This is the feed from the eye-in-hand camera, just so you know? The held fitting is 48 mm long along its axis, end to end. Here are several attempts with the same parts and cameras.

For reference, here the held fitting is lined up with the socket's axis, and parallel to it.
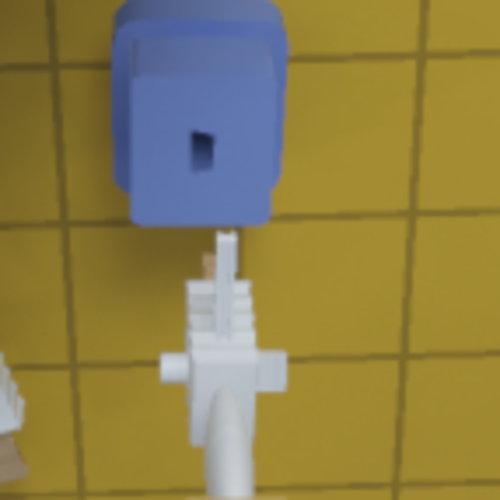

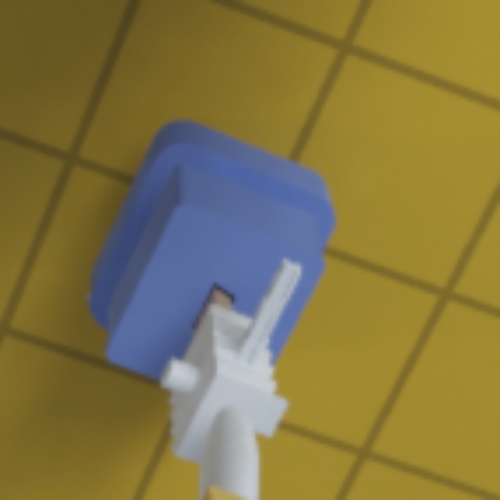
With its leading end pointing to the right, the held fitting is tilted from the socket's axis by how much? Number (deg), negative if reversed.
0

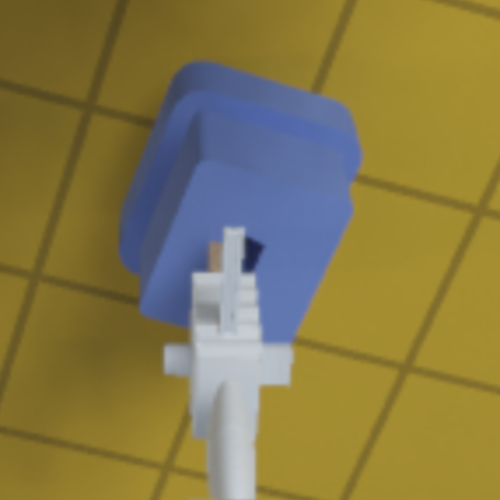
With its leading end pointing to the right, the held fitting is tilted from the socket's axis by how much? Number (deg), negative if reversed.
1

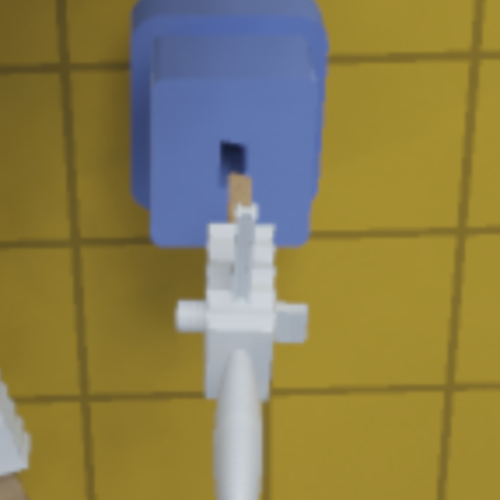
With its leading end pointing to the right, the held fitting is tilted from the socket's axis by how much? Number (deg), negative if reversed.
5

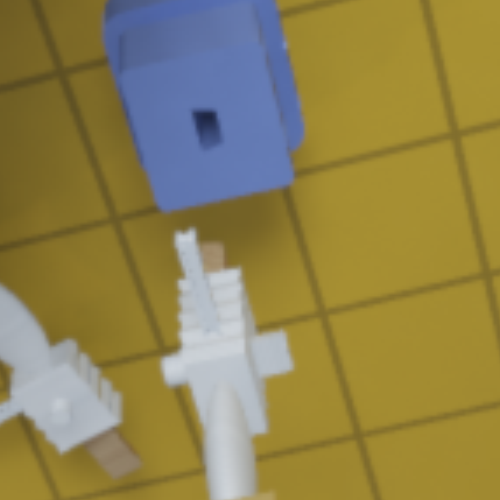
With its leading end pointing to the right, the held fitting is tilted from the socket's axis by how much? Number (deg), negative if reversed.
0

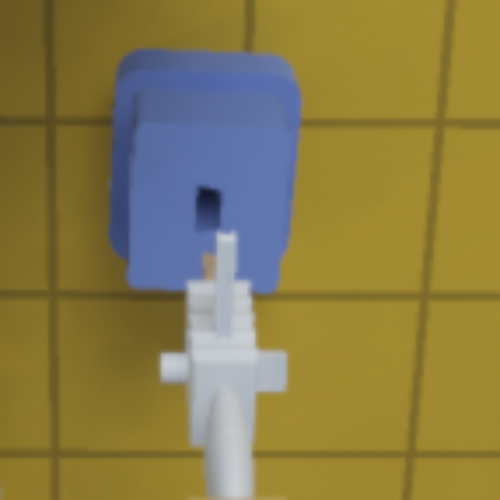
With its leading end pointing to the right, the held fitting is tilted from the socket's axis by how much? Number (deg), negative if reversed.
1

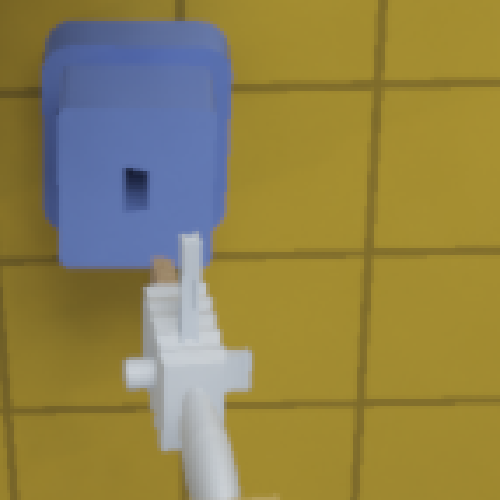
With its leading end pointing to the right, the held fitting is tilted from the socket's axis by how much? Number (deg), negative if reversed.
-7

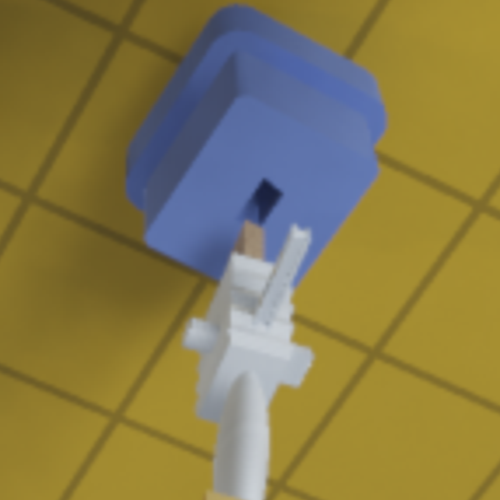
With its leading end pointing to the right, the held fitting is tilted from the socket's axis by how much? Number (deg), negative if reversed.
5
